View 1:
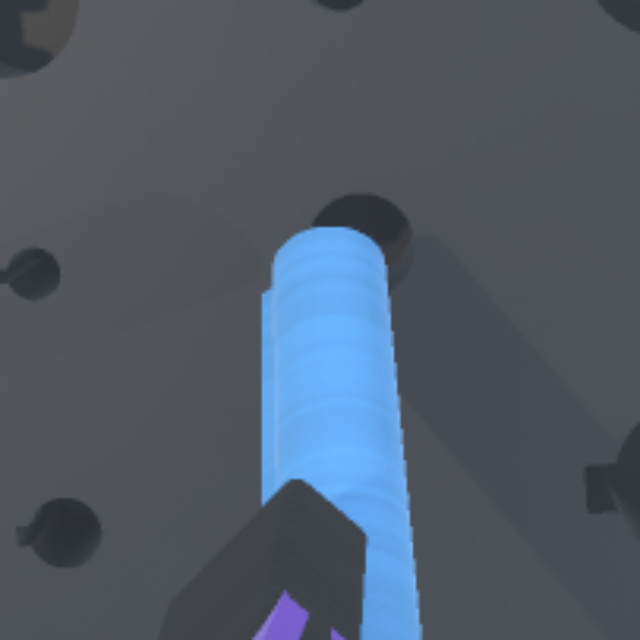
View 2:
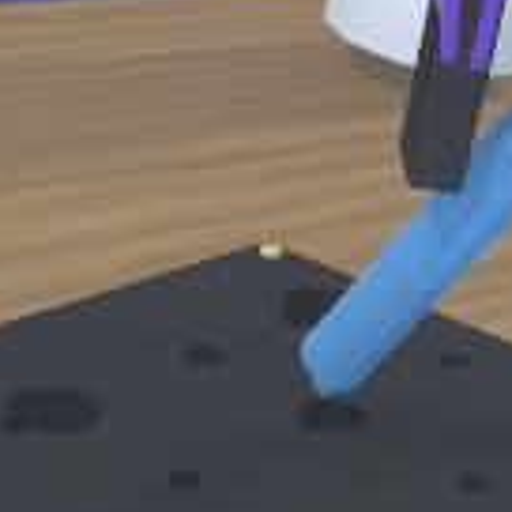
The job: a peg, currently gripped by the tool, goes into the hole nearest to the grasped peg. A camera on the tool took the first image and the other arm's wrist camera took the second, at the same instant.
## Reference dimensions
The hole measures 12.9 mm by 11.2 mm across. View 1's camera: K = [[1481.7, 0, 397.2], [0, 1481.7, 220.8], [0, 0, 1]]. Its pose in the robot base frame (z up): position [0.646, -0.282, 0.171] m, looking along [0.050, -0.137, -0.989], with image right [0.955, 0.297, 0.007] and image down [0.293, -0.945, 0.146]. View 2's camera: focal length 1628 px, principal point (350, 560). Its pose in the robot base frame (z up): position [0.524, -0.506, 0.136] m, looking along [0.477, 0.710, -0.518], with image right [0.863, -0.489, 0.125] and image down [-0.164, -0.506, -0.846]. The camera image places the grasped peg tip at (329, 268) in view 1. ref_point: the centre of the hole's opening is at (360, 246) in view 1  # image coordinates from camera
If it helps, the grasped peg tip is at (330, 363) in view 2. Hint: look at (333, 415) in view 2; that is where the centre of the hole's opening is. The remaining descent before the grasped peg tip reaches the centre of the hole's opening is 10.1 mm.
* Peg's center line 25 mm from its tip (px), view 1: (340, 471)
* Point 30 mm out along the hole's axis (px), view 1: (354, 305)
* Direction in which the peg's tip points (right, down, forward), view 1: [-0.07, -0.66, 0.75]
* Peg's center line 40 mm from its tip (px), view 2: (482, 197)
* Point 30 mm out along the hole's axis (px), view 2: (356, 238)
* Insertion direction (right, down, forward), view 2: [-0.12, 0.85, 0.52]
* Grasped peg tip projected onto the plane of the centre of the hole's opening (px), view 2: (322, 420)
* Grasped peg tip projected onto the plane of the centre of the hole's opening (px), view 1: (332, 251)

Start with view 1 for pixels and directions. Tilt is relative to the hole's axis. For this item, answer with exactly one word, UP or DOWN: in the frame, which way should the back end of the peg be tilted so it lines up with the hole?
UP

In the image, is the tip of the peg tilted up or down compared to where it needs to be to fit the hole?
up

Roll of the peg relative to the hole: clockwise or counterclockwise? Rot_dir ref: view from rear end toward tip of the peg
Counterclockwise

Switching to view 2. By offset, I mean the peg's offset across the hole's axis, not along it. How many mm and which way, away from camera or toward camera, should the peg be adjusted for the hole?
3 mm away from the camera.

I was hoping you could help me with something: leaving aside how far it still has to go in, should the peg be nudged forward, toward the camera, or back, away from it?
back
